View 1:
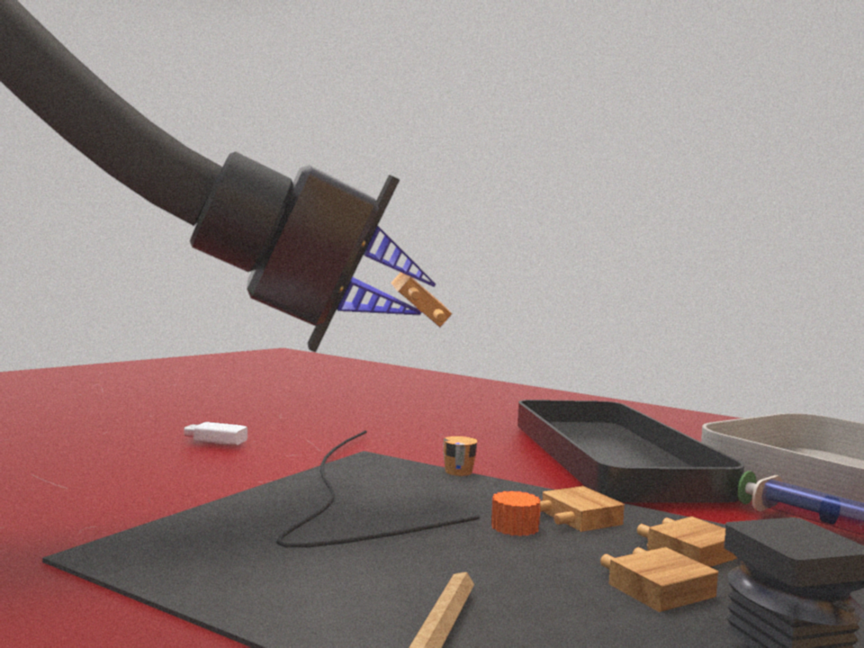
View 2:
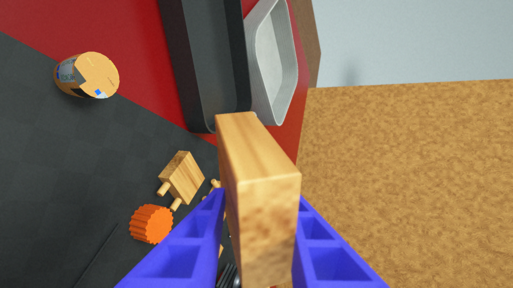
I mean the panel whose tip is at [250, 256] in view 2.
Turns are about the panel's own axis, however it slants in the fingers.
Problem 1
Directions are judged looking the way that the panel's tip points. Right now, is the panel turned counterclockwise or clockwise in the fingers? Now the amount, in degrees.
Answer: counterclockwise, 15°
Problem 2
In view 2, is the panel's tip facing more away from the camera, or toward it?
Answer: away
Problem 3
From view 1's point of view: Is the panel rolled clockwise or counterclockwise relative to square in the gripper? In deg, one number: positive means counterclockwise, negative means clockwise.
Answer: -15
